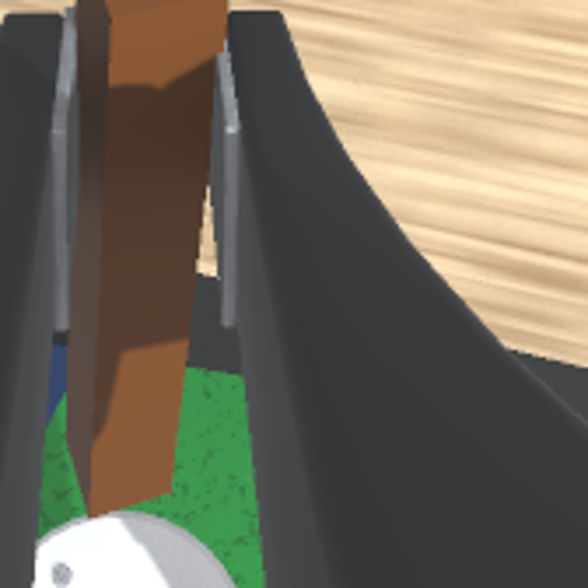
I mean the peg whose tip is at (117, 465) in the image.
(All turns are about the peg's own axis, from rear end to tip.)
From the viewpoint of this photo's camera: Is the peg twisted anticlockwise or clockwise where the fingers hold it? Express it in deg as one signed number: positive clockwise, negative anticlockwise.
-17.7
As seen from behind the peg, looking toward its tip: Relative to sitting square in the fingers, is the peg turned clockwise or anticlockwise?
anticlockwise
